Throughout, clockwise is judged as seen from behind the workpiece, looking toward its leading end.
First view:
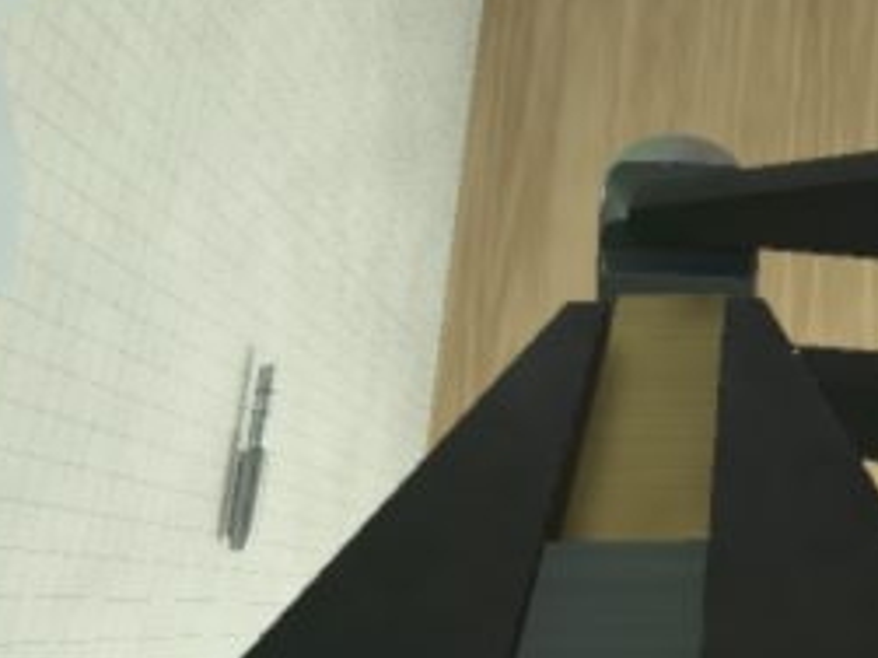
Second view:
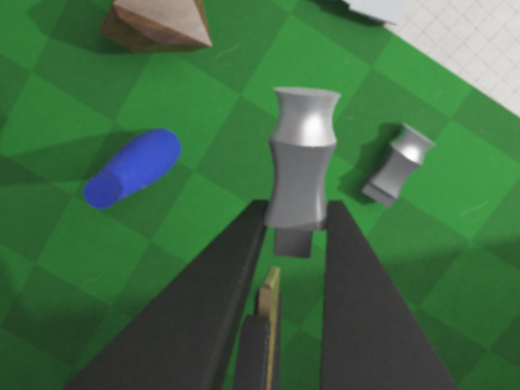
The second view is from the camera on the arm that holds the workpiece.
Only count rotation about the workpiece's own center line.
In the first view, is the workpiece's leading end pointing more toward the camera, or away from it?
Toward

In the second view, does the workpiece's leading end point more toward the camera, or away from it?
Away
